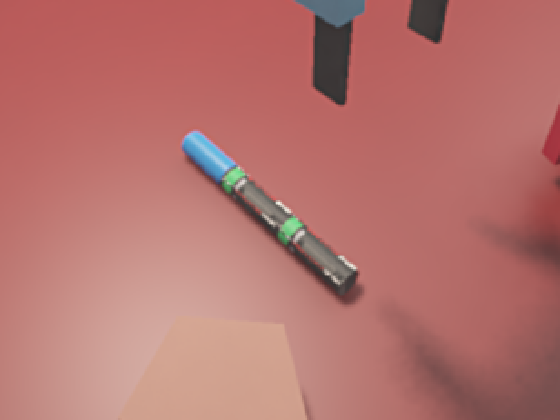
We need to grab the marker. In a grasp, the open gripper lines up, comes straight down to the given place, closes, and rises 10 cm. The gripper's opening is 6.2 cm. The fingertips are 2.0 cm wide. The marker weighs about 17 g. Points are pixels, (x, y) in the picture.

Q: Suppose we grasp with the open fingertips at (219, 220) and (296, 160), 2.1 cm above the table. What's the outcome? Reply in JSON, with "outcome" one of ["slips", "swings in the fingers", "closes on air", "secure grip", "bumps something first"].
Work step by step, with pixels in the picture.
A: Way in: clear.
Between the pads: nothing. They close 0.5 cm short of it.
Answer: {"outcome": "closes on air"}
